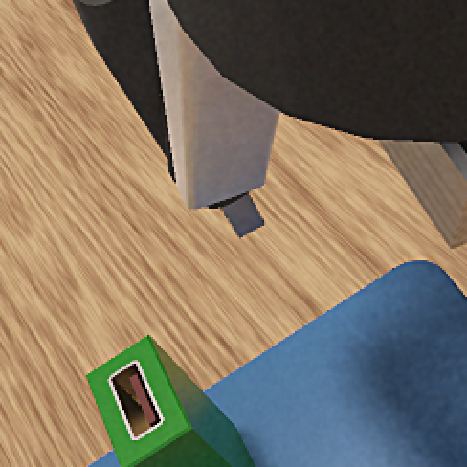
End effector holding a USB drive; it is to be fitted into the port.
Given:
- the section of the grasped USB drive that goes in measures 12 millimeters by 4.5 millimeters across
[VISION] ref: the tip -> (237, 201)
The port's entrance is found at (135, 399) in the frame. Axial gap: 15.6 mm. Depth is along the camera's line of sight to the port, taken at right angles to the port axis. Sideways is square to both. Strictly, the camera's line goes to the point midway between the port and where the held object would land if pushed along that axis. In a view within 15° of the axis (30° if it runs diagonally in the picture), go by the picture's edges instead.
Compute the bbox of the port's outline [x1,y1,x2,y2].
[110, 362, 161, 438]
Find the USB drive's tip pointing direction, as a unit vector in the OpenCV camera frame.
[0.26, 0.47, 0.84]
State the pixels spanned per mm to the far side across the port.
5.1
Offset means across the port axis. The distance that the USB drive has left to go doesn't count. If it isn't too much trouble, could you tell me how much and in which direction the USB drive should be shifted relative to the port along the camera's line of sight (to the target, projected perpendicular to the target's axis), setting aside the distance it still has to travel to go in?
4 mm toward the camera
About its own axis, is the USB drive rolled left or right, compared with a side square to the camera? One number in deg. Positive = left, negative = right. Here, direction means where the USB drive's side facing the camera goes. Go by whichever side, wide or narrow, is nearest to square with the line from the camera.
2
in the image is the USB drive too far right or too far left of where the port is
too far right
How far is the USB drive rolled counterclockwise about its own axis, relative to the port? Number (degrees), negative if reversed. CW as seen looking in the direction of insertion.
-4
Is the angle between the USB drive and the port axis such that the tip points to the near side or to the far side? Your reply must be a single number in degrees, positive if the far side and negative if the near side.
10
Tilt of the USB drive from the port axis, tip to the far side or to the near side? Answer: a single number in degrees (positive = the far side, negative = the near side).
10
